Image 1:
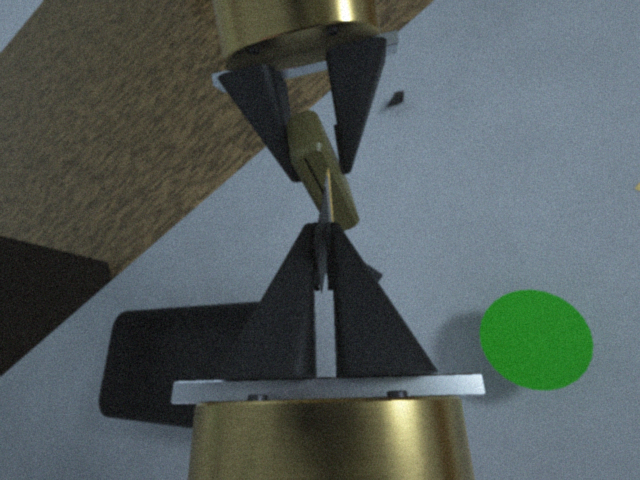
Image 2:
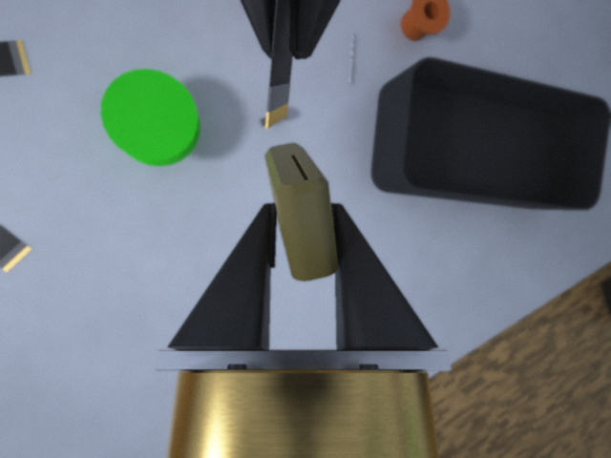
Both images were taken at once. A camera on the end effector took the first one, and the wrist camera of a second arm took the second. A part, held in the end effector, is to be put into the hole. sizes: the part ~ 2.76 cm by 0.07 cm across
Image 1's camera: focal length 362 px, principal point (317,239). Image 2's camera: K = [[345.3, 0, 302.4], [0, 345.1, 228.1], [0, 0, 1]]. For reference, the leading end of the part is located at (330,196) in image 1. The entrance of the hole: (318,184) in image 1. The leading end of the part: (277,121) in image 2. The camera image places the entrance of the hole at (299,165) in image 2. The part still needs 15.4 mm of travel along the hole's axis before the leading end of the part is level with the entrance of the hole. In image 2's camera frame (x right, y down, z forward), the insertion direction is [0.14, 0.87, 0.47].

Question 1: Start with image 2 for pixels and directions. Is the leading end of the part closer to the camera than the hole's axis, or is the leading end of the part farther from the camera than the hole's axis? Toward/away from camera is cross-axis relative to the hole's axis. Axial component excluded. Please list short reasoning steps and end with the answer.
Image 2: leading end at (277,121), hole at (299,165)
Image 1: leading end at (330,196), hole at (318,184)
Let g be the gap along the axis, d the offset away from image 2's camera, and s the offset to the right in image 2
s ≈ -4.3 mm
In image 2 it looks 13.6 mm out along the axis: 0.95 g + 0.3 d + 0.01 s = 13.6
In image 1 it looks 5.6 mm out along the axis: 0.59 g + 0.8 d + 0.11 s = 5.6
Solving: g = 15.6 mm, d = -3.9 mm
Final answer: Closer
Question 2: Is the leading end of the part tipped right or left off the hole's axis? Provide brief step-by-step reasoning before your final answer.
Leading end at (277,121)
20 mm back along its center line: (284,44)
If it were straight, that would be at (264,44)
The difference has a component of 20.3 px right
At about 3.77 px/mm, that's 20.3 / 3.77 = 5.4 mm
Its back end leans asin(5.4 / 20) = 16° that way, so its leading end points left
Final answer: Left
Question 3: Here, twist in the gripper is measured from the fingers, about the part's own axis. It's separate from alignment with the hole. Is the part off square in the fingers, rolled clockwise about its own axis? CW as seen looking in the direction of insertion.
No
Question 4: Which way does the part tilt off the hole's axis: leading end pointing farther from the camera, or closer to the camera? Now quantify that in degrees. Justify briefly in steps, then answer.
If it were straight, the part would be seen about 80° from end-on
It's seen about 81° from end-on
Its back end leans 81 - 80 = 1° farther from the camera, so its leading end points closer to the camera
Final answer: 1 deg closer
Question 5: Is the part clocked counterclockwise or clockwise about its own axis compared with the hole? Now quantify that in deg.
18 deg clockwise
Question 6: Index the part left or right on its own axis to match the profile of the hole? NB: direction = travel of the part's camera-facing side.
Right
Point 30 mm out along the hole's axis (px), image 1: (327,231)
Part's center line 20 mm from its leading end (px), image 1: (324,234)
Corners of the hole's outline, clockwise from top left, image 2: (291,154), (294,154), (309,179), (305,180)
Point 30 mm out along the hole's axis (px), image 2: (283,63)
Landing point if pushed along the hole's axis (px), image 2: (286,171)
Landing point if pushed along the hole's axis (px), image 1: (325,174)
